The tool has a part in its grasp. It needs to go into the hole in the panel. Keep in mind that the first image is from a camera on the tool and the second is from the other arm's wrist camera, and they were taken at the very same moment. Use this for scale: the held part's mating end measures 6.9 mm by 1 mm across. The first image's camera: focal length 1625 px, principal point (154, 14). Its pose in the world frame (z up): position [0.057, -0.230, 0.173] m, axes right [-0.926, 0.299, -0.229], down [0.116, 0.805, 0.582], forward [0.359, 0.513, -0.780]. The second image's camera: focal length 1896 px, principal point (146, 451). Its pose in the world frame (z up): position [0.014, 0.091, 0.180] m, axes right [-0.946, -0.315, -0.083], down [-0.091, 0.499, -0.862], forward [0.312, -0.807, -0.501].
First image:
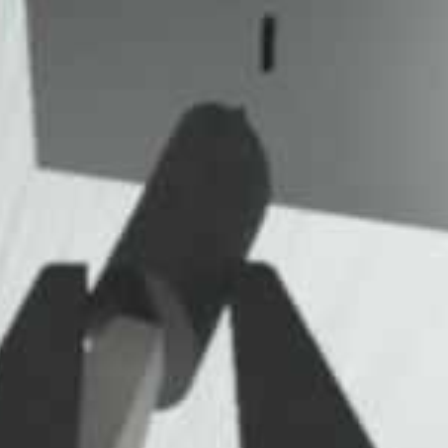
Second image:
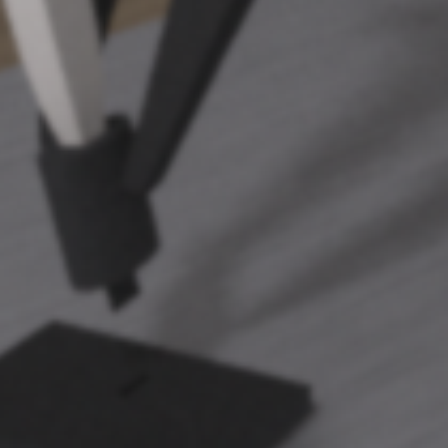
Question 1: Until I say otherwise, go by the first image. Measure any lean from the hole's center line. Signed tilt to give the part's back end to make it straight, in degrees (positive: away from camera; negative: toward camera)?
-5.0°
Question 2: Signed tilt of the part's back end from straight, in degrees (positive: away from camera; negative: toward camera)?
+5.0°
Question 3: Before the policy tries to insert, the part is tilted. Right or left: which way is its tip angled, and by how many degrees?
Right, 6.8 degrees
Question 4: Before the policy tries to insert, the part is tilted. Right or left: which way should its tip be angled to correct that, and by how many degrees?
Left, 6.8 degrees
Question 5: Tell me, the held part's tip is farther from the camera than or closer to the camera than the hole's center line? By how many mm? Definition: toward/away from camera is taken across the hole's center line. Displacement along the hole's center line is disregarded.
closer, 0.1 mm
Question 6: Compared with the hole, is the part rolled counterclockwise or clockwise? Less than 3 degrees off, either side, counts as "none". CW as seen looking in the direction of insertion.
none
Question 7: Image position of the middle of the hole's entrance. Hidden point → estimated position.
(267, 44)
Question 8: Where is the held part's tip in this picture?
(241, 131)
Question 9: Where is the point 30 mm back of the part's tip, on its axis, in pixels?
(121, 382)
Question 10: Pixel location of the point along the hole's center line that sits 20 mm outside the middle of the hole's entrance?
(228, 178)
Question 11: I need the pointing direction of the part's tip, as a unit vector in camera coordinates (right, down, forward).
[0.35, -0.61, 0.71]
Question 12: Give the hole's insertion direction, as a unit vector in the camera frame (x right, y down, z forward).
[0.23, -0.58, 0.78]
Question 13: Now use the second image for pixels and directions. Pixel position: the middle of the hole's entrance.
(134, 385)
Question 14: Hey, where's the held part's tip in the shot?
(126, 302)
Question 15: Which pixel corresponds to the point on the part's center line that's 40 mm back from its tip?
(58, 40)
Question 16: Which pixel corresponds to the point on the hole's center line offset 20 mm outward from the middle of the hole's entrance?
(122, 263)
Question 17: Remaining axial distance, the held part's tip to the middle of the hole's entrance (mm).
13.6 mm
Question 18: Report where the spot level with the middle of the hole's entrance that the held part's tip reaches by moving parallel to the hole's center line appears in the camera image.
(134, 384)
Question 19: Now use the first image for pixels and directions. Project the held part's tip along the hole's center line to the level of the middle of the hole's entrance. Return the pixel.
(267, 43)
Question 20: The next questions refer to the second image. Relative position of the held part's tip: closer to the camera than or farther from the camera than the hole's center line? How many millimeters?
farther, 0.2 mm
